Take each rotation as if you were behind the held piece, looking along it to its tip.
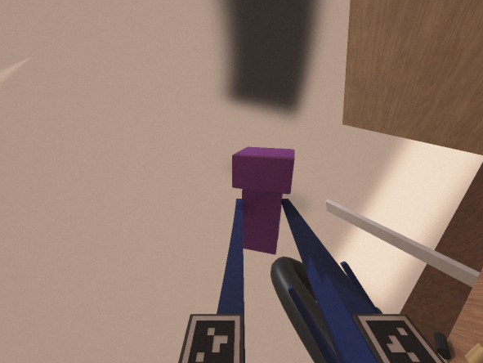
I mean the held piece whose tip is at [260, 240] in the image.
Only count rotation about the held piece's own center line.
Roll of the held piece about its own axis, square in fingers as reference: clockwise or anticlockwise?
clockwise
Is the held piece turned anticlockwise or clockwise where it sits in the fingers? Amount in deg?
15.7 degrees clockwise
